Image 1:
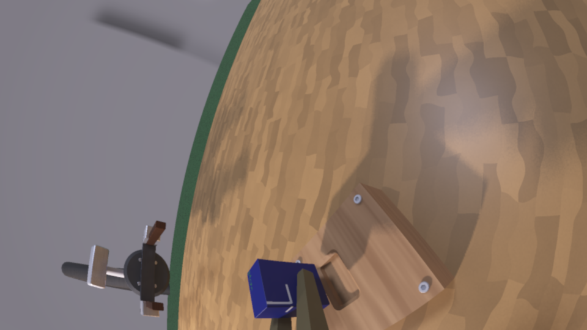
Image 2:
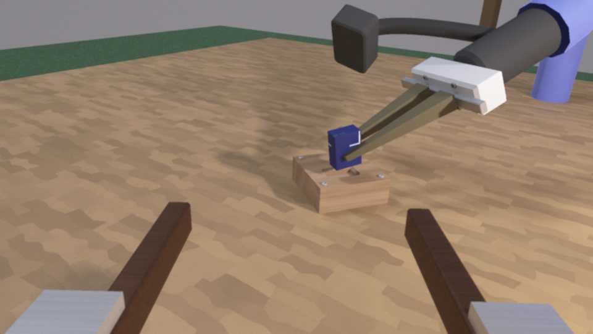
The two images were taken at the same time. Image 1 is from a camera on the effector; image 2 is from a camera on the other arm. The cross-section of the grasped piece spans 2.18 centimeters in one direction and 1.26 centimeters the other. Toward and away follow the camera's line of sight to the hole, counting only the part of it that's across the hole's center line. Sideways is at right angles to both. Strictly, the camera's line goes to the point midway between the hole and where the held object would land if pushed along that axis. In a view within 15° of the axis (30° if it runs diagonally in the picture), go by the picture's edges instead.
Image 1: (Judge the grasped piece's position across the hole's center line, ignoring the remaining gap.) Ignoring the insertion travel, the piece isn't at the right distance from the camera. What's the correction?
Bring it closer to the camera.
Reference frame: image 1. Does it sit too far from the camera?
Yes.
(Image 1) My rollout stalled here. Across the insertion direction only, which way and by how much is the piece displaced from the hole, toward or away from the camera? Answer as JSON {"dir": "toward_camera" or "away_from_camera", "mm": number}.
{"dir": "away_from_camera", "mm": 5.3}
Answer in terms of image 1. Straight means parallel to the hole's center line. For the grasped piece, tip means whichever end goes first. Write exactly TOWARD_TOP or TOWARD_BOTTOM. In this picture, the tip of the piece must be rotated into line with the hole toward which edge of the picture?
TOWARD_TOP
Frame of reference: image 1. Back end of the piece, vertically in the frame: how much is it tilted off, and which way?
7°, up
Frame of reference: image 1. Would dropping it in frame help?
No
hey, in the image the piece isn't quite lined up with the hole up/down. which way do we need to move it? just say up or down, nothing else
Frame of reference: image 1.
up
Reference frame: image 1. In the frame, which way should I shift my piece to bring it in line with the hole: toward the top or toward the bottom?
top
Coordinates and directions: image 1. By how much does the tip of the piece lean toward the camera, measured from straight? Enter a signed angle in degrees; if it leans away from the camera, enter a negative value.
6°
